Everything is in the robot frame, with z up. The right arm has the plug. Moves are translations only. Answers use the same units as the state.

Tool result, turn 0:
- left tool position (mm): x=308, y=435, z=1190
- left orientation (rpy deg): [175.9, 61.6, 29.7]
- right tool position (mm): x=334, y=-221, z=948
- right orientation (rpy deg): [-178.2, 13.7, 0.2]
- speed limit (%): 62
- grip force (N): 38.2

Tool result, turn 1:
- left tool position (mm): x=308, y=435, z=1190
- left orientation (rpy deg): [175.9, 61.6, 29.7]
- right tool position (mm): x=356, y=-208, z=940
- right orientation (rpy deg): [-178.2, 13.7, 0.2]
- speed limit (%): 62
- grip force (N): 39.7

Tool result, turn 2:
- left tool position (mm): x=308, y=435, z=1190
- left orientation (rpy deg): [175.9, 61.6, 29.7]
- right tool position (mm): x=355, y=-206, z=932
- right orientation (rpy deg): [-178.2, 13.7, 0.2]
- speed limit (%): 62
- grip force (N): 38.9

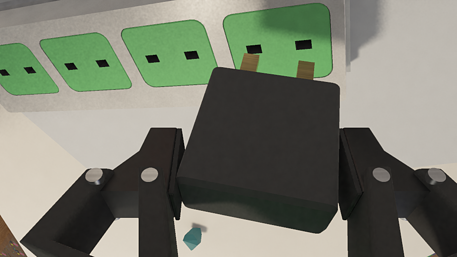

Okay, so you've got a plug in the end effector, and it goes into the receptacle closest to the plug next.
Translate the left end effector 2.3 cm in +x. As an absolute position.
x=331, y=435, z=1190
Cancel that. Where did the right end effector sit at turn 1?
x=356, y=-208, z=940
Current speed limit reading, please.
62%
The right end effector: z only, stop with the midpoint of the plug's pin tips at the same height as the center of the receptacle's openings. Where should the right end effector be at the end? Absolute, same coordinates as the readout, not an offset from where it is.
x=355, y=-206, z=918
